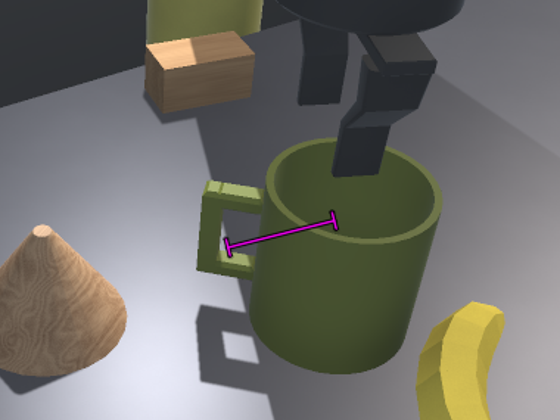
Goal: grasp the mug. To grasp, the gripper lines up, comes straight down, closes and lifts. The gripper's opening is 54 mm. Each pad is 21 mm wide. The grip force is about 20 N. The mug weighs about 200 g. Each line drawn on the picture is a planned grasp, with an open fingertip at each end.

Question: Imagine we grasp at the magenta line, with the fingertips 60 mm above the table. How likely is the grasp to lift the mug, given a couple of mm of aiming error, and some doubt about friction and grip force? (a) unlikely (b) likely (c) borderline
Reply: b
